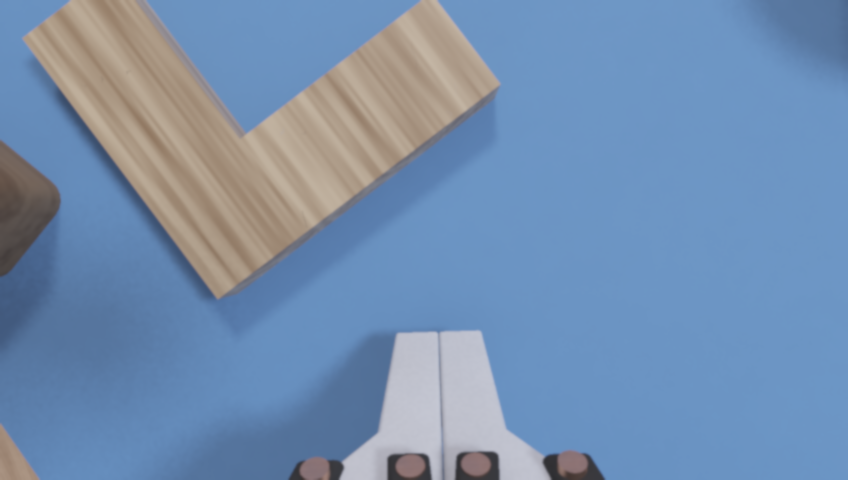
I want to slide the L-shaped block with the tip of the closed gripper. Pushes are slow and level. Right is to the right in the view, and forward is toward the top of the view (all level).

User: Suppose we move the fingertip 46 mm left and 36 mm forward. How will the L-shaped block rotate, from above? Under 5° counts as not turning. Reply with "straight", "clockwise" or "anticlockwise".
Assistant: clockwise
